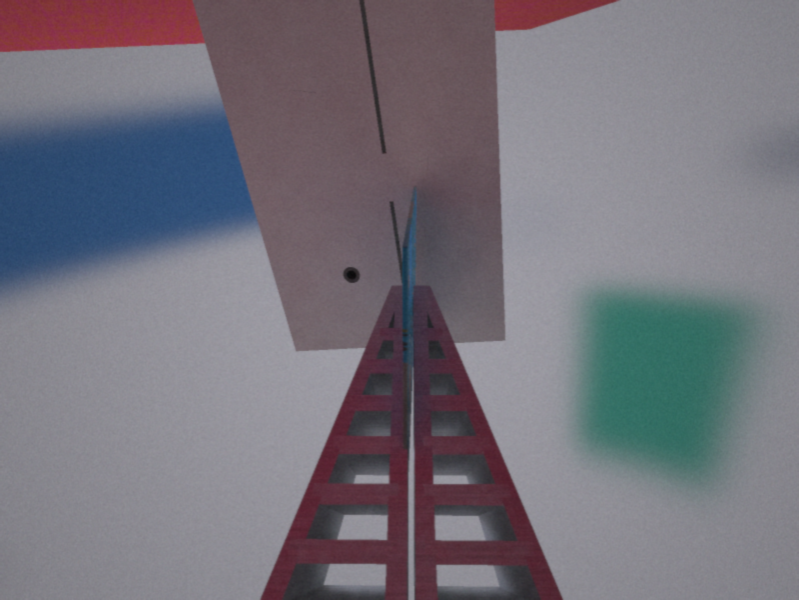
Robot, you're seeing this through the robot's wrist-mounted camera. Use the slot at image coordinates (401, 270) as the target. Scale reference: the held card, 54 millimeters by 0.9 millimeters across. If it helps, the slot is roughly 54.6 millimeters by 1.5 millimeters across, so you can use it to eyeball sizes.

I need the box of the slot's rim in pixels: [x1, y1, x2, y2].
[389, 203, 412, 329]
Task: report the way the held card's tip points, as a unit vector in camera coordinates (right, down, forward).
[0.04, -0.38, 0.92]
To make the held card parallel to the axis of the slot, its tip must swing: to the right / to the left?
Right
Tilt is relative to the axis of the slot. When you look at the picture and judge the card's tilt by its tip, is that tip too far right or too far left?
The tip is too far left.
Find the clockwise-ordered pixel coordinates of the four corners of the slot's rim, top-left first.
(389, 203), (393, 203), (412, 328), (408, 329)
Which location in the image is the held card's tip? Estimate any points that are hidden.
(414, 258)
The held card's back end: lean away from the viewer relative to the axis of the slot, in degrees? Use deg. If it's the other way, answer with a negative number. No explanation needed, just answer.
-5
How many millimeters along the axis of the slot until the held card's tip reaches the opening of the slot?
2 mm
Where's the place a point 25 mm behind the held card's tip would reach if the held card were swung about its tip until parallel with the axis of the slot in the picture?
(407, 284)
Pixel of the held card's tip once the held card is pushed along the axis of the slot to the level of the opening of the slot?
(415, 256)
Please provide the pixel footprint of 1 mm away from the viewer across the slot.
2.3
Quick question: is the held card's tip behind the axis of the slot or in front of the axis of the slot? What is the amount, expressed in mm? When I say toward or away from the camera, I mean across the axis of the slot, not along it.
In front, 7 mm
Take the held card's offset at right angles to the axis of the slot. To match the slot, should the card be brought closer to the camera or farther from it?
Farther
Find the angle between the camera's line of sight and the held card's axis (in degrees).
16 degrees
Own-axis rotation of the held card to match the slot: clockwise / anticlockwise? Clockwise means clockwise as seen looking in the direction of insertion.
Anticlockwise
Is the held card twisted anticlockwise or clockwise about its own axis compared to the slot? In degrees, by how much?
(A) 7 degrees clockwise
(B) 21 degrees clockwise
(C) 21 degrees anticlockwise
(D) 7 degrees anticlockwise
A
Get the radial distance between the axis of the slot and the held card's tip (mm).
8 mm
